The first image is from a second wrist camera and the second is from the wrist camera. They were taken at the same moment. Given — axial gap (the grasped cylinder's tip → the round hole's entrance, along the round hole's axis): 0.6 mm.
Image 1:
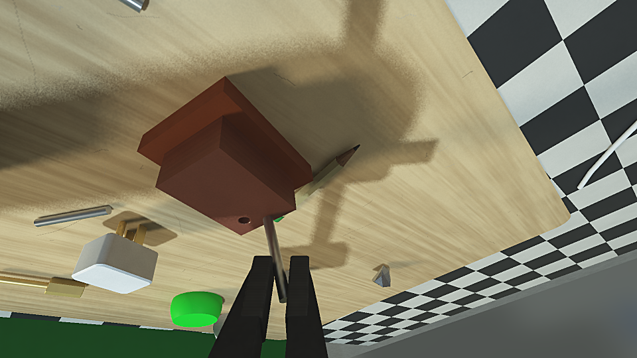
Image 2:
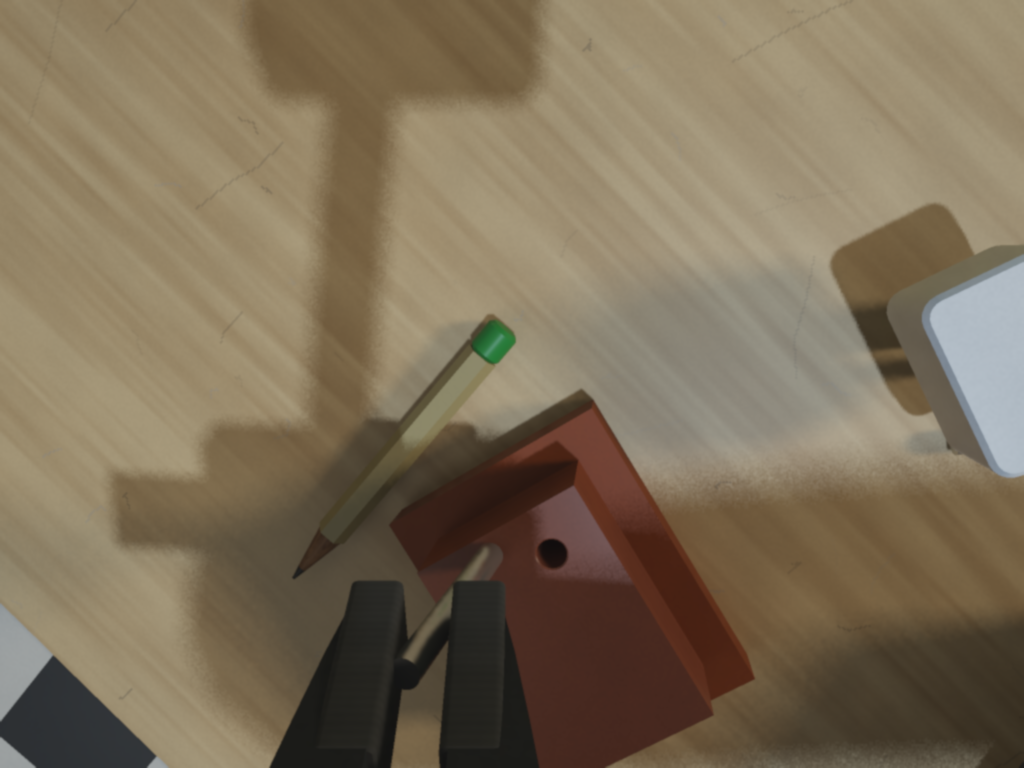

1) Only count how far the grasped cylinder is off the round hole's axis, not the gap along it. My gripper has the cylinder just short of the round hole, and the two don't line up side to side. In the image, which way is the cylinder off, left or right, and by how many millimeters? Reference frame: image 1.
Right, 12.9 mm
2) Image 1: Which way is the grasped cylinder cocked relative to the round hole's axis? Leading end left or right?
Left
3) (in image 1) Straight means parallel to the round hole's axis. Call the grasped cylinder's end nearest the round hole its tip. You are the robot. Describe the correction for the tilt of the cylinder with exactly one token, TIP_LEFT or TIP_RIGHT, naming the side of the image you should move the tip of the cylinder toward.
TIP_RIGHT
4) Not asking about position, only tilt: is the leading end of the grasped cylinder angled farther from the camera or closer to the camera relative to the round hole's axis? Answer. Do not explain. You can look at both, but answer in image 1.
Farther
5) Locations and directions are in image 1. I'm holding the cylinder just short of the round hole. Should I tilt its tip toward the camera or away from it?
Toward the camera.
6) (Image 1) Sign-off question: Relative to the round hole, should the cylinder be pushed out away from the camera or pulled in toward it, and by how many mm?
Out away from the camera, 2.4 mm
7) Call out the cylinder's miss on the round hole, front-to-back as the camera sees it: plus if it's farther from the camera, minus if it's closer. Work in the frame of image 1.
-2.4 mm
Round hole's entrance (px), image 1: [244, 220]
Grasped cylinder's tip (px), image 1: [267, 218]
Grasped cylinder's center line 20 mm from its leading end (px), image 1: [274, 248]
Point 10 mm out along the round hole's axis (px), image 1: [243, 236]
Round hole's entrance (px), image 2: [551, 554]
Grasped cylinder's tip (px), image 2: [490, 555]
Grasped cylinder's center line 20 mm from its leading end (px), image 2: [460, 596]
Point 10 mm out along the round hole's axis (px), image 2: [547, 571]
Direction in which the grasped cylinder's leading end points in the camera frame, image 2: [0.26, -0.20, 0.94]
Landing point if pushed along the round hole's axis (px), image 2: [490, 554]
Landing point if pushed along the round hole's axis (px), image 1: [267, 217]
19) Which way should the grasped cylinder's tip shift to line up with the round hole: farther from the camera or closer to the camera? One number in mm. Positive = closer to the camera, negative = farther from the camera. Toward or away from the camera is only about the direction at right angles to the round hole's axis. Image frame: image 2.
+4.3
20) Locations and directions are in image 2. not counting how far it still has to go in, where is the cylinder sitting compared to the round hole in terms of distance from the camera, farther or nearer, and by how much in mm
farther, 4.3 mm
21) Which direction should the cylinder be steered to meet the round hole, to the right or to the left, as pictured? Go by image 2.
It should be steered to the right.
